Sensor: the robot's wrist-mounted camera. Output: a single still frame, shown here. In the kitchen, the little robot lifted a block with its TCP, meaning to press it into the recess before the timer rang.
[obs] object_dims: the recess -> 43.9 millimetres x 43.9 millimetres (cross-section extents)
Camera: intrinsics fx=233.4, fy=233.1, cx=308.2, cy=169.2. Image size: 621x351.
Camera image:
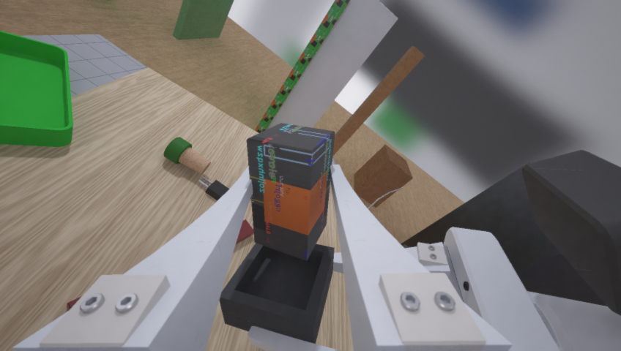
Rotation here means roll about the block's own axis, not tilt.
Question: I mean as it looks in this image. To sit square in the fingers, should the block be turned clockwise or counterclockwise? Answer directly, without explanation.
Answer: Counterclockwise

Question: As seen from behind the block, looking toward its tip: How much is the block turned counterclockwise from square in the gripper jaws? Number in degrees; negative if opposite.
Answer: -23

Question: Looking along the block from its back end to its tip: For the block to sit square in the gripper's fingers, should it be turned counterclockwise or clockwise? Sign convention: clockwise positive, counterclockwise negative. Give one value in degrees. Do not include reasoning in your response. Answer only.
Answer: -23
